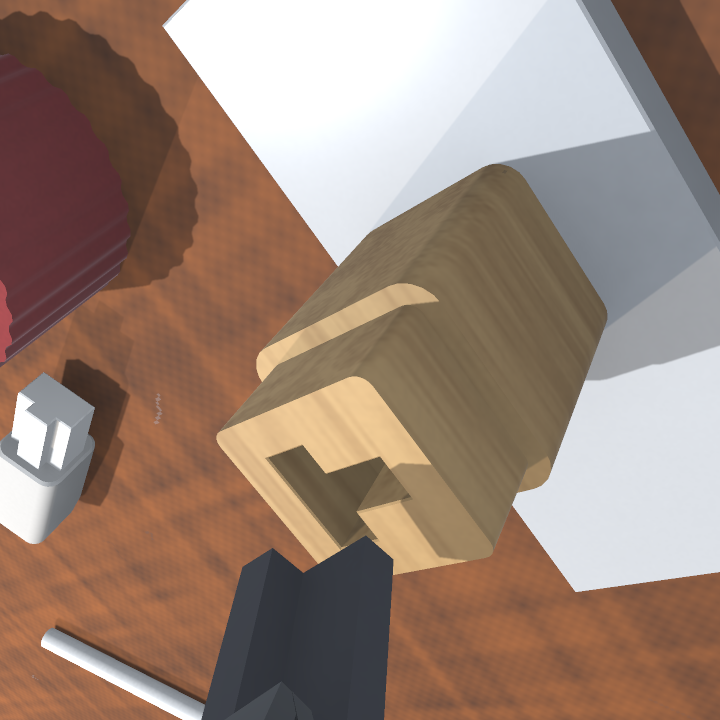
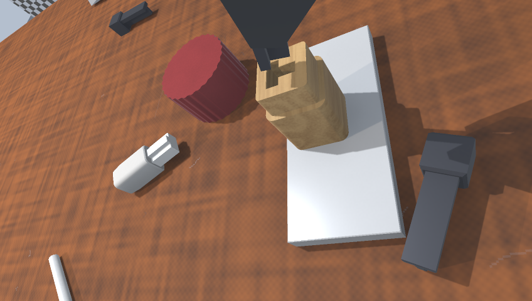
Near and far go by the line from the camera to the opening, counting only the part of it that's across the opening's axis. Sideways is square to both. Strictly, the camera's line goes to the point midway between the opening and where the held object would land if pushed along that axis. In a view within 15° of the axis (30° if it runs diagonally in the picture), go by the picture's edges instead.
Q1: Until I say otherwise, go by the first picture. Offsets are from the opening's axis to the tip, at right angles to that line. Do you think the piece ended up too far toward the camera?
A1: Yes
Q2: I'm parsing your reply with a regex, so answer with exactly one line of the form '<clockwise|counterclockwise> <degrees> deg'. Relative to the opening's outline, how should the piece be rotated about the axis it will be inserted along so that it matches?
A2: clockwise 4 deg
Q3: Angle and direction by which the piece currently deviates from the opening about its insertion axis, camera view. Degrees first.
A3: 4° counterclockwise
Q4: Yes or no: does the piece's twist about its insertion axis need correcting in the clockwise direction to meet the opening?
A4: Yes
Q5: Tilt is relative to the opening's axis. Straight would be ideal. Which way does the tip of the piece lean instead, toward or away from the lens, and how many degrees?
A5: Away from the lens, 13°
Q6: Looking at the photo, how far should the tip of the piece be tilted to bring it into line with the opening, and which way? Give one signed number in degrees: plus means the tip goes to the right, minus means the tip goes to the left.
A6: 16°
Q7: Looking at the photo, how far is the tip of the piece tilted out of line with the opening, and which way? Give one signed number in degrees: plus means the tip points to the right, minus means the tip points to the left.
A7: -16°
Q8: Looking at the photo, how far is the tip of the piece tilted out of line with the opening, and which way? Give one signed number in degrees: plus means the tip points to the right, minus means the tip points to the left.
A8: -16°
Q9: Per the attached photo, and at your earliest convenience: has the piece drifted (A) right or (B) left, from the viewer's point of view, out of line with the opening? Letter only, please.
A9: A
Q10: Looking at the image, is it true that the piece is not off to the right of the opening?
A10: No
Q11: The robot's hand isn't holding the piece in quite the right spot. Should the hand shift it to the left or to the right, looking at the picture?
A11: It should shift it to the left.
